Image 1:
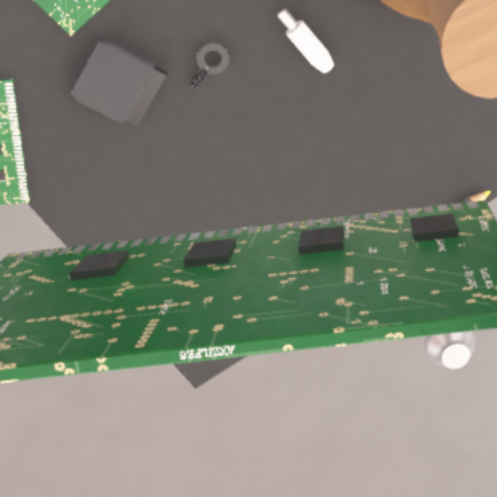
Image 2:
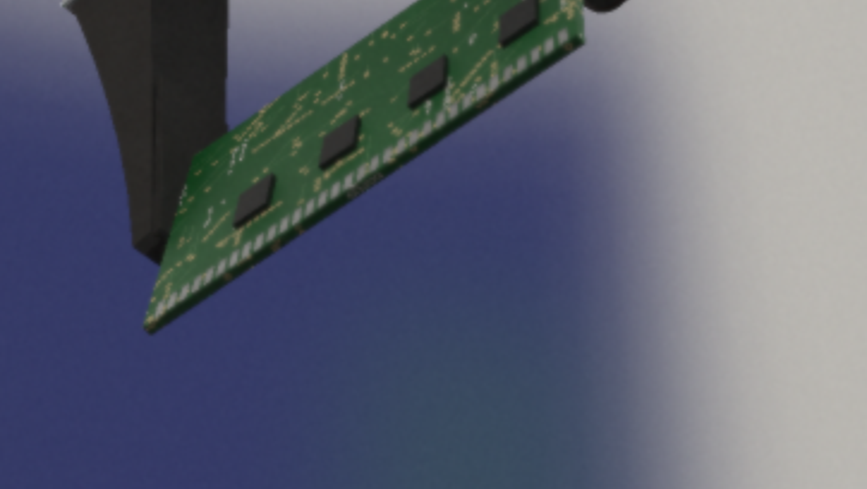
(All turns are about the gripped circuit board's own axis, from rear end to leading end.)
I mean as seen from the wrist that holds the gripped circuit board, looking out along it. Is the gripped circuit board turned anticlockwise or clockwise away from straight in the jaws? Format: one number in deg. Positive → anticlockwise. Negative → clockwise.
7
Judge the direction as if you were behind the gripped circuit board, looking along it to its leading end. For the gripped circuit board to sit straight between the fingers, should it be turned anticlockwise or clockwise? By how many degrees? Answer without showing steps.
7° clockwise
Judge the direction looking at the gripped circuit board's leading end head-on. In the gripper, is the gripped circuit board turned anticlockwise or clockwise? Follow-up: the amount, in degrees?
7° clockwise
